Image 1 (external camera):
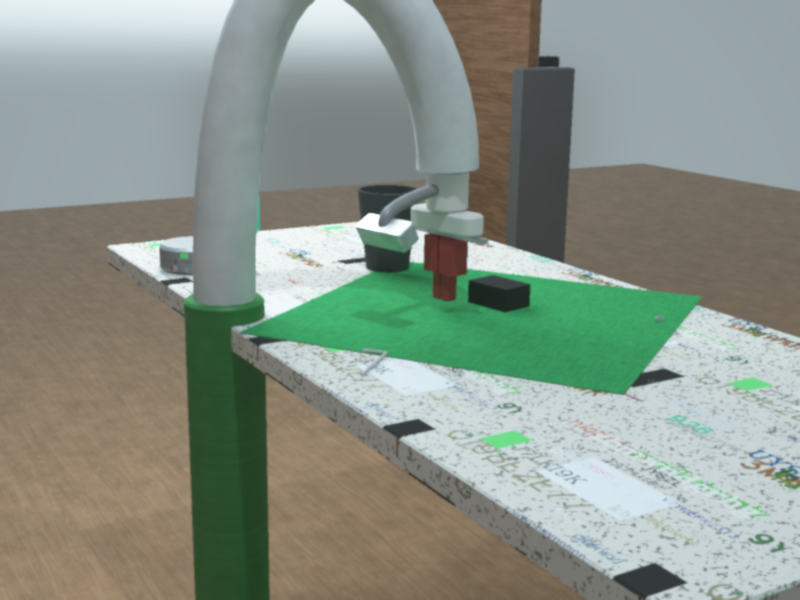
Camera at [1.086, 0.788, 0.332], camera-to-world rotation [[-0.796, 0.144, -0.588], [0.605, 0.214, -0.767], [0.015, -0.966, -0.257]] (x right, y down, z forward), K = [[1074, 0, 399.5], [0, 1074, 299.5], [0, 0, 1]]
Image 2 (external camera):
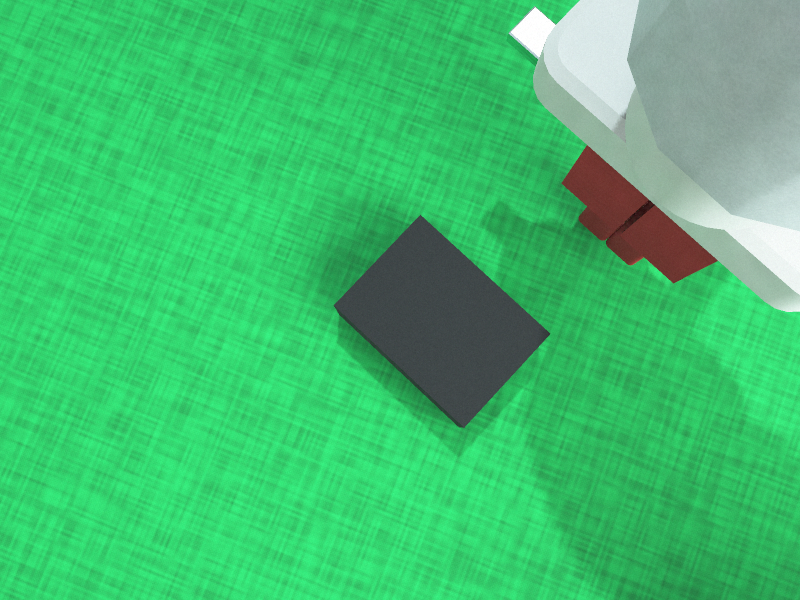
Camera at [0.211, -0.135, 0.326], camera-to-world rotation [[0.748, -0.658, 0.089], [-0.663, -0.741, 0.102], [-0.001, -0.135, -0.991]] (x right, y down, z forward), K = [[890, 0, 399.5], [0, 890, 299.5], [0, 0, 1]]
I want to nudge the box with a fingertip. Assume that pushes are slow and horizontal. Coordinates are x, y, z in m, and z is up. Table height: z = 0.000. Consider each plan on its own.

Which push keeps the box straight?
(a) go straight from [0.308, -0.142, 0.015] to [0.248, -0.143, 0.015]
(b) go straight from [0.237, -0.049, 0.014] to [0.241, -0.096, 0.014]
(b)

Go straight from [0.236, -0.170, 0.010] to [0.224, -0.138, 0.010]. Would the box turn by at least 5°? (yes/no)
yes

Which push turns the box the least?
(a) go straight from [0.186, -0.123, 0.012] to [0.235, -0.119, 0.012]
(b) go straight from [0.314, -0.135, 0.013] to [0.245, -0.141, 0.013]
(a)

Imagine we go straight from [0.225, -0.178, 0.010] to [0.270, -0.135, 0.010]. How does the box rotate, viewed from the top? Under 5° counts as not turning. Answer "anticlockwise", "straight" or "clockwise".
anticlockwise

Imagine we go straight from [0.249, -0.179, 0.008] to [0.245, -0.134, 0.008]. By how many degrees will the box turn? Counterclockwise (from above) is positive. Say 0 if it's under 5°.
0

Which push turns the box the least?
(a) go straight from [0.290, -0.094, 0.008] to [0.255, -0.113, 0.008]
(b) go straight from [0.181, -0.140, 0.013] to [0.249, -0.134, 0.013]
(a)

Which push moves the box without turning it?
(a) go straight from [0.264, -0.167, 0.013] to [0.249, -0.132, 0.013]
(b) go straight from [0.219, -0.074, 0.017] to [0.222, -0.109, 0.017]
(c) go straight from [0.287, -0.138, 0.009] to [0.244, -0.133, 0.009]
(a)

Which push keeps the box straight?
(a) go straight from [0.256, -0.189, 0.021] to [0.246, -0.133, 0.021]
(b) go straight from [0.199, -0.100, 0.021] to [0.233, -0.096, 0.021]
(a)
